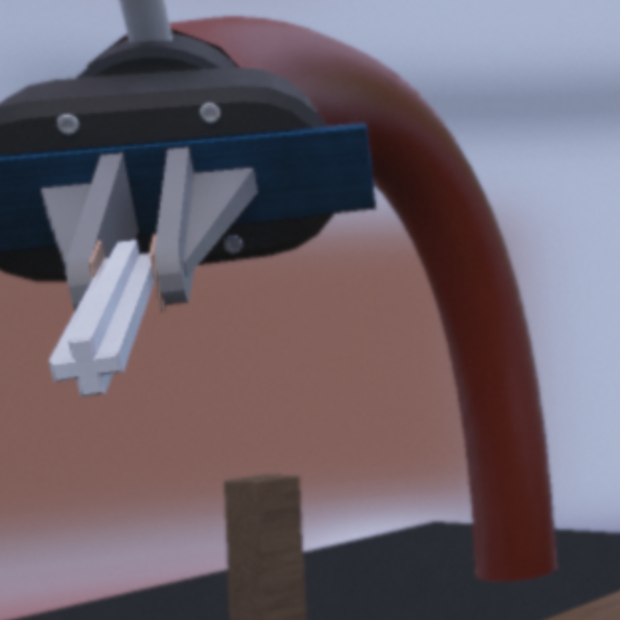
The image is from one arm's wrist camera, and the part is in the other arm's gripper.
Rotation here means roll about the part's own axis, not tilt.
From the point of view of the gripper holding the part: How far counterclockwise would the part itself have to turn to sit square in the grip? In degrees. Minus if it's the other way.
0.0
